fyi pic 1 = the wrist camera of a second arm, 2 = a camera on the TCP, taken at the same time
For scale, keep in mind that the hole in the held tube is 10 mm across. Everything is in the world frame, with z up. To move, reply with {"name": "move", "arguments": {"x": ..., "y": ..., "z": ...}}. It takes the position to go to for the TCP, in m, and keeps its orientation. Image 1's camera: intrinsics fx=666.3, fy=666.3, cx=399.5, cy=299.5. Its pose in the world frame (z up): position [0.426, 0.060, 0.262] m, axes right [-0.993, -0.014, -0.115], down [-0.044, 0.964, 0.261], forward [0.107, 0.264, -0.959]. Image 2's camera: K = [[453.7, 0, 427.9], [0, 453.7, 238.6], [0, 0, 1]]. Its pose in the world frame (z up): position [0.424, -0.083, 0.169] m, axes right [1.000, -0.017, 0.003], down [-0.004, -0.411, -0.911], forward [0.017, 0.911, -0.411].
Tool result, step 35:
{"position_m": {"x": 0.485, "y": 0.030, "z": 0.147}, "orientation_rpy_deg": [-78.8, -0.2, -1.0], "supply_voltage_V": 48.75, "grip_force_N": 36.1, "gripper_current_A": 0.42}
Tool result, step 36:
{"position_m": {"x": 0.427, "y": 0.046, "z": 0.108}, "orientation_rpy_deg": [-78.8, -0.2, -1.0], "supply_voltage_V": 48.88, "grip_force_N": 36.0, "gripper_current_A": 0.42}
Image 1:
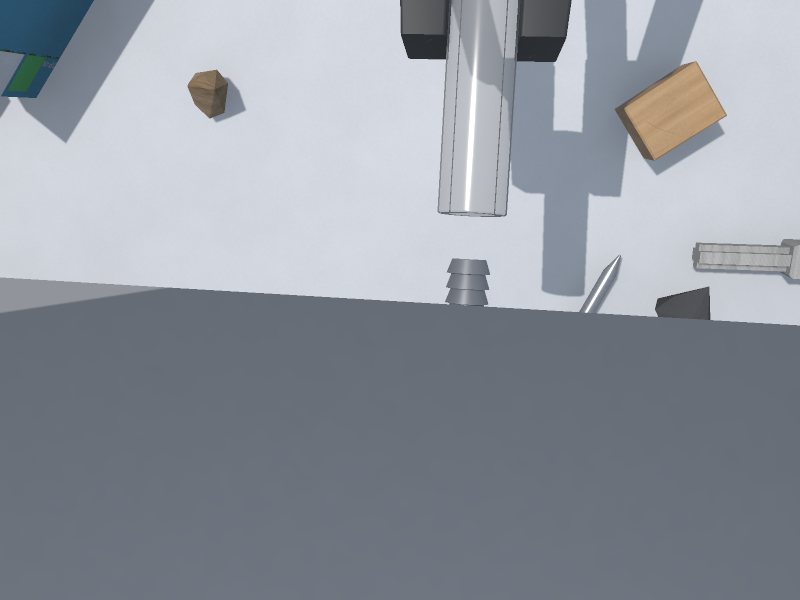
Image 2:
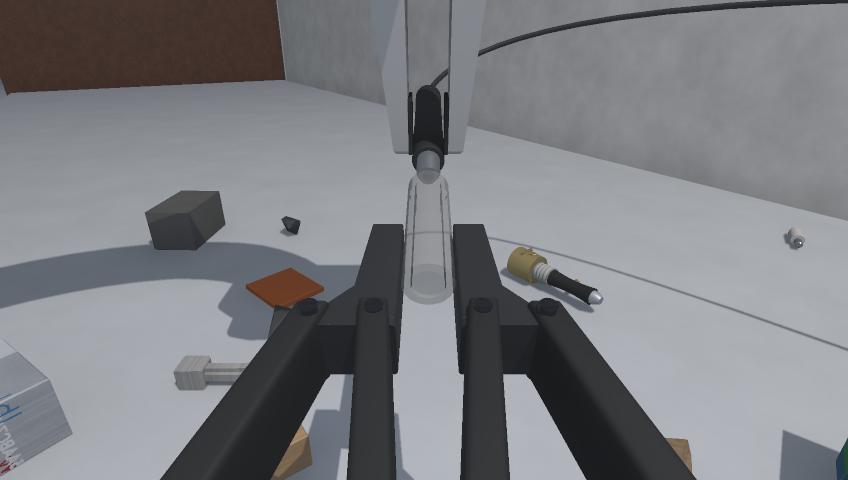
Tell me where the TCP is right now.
{"x": 0.427, "y": 0.046, "z": 0.108}
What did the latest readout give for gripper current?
0.42 A
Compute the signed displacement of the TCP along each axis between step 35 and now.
{"x": -0.058, "y": 0.016, "z": -0.039}
